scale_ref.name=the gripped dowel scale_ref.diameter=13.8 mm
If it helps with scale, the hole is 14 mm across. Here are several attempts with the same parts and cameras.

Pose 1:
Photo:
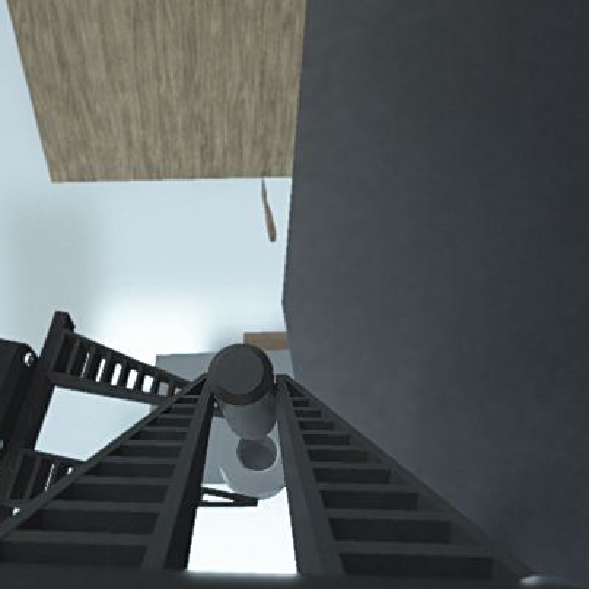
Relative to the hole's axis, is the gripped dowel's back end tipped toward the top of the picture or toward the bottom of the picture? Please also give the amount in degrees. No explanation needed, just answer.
down, 2 deg

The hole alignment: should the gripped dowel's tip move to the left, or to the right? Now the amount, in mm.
right, 3.0 mm

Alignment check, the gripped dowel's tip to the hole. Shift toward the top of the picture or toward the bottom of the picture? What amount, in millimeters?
up, 0.4 mm

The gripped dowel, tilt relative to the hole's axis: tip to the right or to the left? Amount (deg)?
right, 5 deg
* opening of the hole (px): x=258, y=451
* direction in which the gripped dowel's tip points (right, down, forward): [0.11, 0.35, 0.93]

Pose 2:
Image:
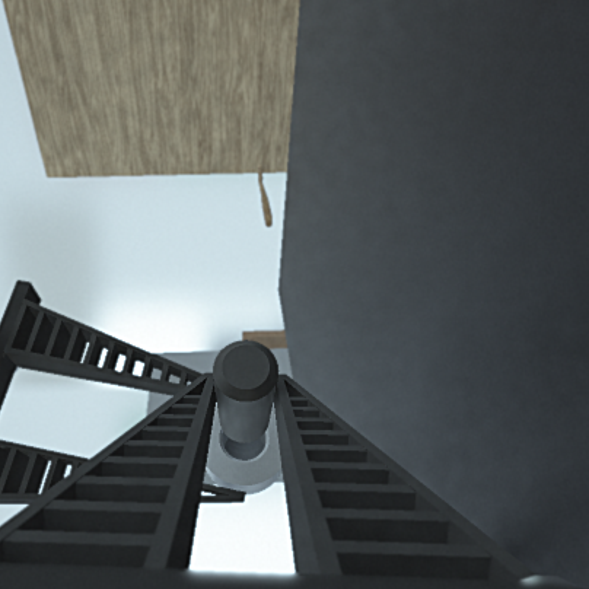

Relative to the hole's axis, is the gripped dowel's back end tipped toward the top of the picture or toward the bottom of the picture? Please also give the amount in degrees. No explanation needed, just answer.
0 deg

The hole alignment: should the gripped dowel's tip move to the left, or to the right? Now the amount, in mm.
right, 0.1 mm

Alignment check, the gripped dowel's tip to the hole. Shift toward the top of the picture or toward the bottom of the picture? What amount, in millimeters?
0.0 mm

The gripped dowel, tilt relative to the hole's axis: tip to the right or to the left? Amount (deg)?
0 deg
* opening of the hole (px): x=244, y=437
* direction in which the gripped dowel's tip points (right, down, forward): [0.03, 0.39, 0.92]

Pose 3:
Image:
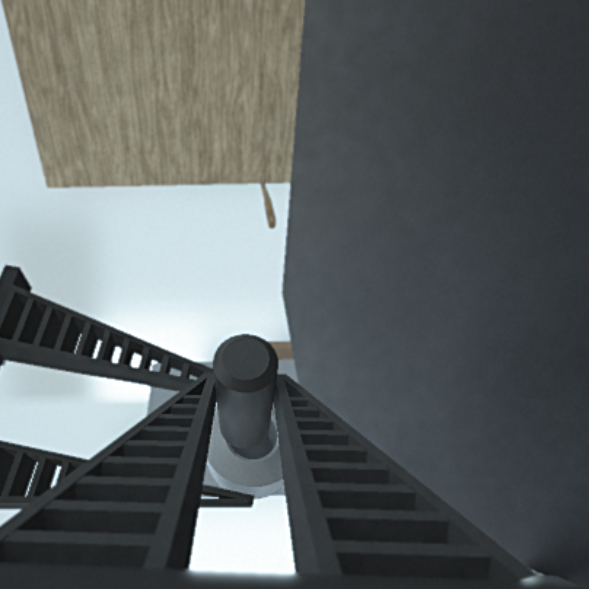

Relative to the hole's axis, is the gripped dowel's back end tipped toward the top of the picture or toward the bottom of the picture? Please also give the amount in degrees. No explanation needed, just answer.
up, 4 deg

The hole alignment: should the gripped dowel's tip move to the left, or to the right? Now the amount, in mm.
right, 2.4 mm

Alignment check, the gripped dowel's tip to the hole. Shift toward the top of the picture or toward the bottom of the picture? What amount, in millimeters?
down, 0.7 mm

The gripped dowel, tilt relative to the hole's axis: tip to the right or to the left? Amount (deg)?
0 deg
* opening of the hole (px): x=252, y=434
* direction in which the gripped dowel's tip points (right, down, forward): [0.03, 0.47, 0.88]

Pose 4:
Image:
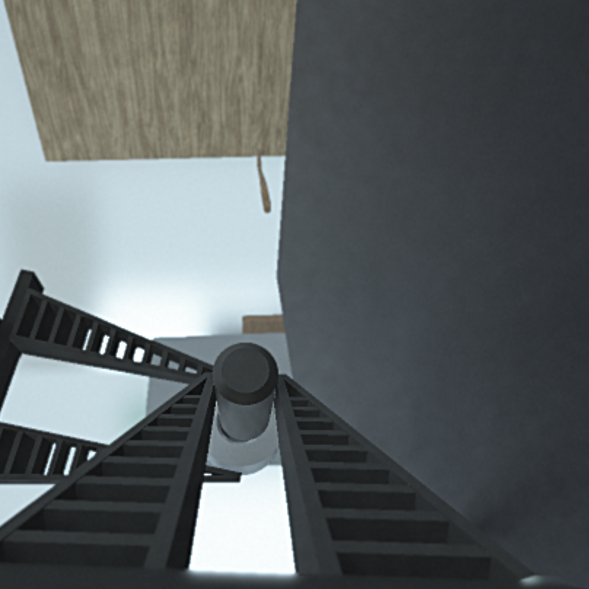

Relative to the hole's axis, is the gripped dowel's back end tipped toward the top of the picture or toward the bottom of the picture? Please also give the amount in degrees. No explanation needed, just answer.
0 deg

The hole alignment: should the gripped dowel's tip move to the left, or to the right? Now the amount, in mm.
left, 1.3 mm

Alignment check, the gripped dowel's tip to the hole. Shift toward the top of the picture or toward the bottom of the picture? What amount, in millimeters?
up, 5.3 mm

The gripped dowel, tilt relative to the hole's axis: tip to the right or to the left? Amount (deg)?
0 deg
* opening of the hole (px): x=240, y=421
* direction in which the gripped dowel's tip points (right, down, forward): [0.03, 0.36, 0.93]
